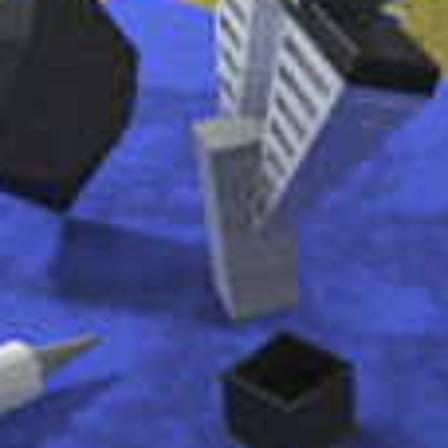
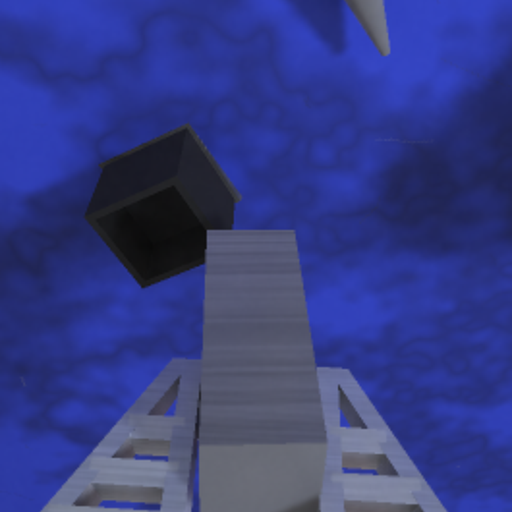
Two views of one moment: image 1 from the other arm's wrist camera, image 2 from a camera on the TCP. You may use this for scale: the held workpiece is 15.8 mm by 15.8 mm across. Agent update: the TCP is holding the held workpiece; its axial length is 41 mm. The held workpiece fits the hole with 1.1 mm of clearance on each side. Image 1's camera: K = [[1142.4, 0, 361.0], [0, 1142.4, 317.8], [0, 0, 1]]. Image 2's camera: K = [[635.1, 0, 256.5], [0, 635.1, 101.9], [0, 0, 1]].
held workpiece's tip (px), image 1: [257, 295]
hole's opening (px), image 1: [287, 368]
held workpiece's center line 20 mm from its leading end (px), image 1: [248, 219]
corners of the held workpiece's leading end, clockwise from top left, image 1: [216, 287], [280, 272], [300, 304], [234, 321]
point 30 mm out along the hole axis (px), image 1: [280, 254]
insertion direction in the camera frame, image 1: [0.01, 0.81, 0.58]
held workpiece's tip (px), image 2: [249, 263]
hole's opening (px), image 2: [158, 235]
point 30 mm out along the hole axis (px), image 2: [130, 361]
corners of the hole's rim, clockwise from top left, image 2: [95, 219], [173, 185], [220, 250], [144, 281]
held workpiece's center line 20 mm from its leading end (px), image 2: [254, 350]
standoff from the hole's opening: 0.0082 m
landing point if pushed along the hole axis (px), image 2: [250, 234]
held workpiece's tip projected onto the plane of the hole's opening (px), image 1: [260, 324]
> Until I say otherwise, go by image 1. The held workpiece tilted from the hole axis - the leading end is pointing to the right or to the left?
right
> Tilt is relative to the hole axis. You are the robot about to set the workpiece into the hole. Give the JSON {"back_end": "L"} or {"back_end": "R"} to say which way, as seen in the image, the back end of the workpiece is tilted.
{"back_end": "L"}
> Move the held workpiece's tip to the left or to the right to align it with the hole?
right
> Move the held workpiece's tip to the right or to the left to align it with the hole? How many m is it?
0.0055 m right
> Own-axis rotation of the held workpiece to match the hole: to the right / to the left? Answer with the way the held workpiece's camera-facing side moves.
right
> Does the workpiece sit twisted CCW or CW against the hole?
It sits twisted 30° CW.
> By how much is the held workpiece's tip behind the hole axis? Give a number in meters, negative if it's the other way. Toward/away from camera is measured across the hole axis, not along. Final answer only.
0.0173
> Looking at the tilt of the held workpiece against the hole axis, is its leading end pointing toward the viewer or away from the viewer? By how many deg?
3 degrees toward
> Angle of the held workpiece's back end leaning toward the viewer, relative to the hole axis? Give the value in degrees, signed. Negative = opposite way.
-3
